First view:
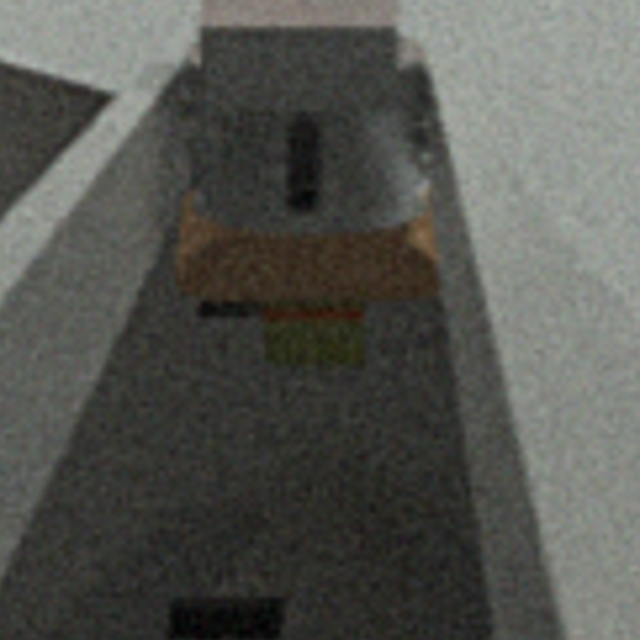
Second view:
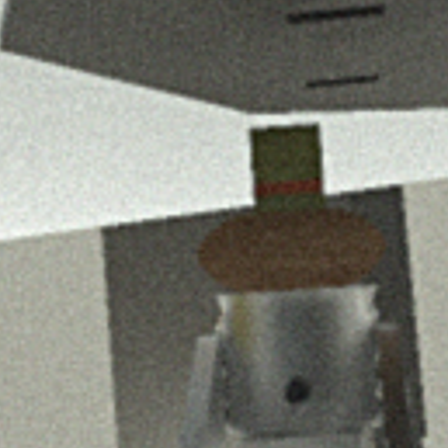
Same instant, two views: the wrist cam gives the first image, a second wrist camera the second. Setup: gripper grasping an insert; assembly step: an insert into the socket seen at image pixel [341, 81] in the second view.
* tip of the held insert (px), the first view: (316, 356)
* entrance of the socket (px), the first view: (247, 301)
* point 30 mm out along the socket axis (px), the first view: (225, 125)
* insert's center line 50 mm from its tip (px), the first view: (303, 9)
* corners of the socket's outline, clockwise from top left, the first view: (199, 286), (297, 284), (296, 317), (195, 318)
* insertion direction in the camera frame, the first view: [0.02, 0.72, 0.69]
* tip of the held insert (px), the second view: (284, 126)
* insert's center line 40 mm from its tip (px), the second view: (302, 395)
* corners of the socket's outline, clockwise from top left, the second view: (304, 82), (378, 74), (378, 81), (306, 88)
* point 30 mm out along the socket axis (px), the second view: (359, 263)
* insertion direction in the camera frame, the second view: [-0.09, -0.99, 0.09]
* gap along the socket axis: 9.0 mm
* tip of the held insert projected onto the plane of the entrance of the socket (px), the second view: (279, 67)
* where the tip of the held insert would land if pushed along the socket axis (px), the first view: (319, 404)
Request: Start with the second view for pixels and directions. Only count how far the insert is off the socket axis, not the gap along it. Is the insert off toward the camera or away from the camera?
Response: toward the camera
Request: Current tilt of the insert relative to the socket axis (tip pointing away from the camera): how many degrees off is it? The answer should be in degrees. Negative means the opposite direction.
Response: 0
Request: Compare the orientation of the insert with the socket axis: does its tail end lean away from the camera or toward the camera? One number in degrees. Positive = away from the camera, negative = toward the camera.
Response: 0
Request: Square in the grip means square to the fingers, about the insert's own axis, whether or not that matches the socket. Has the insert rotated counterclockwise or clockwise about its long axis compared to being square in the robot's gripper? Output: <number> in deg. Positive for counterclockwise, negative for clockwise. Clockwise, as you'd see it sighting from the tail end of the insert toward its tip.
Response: 0
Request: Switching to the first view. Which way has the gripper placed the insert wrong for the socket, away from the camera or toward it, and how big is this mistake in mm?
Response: Toward the camera, 16.2 mm.
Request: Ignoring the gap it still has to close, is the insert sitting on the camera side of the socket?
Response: Yes
